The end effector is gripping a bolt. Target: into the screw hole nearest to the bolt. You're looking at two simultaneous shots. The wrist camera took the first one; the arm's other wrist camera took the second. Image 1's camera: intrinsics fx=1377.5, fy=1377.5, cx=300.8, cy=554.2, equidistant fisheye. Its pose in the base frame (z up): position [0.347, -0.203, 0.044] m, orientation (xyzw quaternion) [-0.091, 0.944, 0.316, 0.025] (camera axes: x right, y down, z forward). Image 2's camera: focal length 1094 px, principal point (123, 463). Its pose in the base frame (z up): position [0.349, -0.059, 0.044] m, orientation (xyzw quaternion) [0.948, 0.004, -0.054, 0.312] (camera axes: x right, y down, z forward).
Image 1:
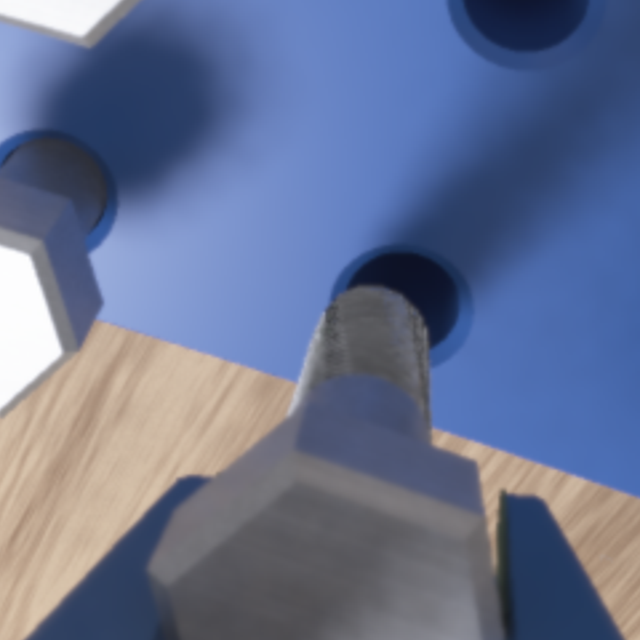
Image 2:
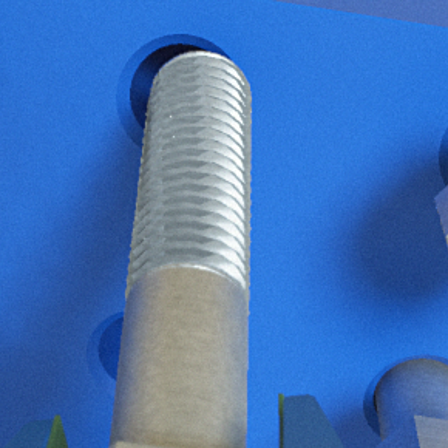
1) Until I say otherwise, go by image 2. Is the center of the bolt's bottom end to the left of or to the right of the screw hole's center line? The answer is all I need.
right
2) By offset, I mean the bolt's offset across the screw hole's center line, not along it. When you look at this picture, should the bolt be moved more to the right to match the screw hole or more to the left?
left
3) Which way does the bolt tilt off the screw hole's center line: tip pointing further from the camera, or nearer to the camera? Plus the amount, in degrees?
nearer, 14°
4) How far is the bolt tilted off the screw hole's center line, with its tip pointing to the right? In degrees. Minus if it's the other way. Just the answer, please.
-3
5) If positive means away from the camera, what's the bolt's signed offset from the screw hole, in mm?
-3 mm
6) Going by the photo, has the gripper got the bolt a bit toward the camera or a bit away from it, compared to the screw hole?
A bit toward the camera, 3 mm.
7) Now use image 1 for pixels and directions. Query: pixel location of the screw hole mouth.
(401, 310)
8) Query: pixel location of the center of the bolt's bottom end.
(371, 340)
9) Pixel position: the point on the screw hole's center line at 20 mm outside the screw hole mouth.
(394, 379)
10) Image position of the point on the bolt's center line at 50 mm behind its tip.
(356, 450)
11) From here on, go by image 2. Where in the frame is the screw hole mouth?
(179, 100)
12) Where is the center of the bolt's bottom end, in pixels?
(200, 95)
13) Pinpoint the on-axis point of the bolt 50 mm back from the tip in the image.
(185, 320)
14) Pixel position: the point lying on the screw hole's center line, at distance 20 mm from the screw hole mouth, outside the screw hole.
(170, 145)
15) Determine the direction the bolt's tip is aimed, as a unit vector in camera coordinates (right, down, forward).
[0.08, -0.77, 0.63]
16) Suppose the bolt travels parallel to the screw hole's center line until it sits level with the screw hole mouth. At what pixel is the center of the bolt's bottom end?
(201, 83)
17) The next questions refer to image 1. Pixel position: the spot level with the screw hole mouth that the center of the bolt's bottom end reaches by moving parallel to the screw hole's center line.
(373, 322)
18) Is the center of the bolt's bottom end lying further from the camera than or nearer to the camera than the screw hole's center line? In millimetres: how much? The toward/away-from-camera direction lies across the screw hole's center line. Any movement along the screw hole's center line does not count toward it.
further, 2 mm
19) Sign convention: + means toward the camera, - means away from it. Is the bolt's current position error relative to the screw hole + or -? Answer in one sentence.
The error is -.
